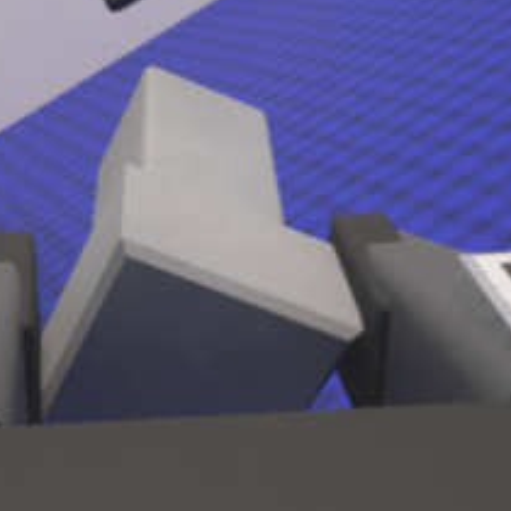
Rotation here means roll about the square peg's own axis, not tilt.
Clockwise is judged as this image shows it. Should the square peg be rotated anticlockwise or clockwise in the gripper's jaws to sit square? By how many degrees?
anticlockwise, 24.3°
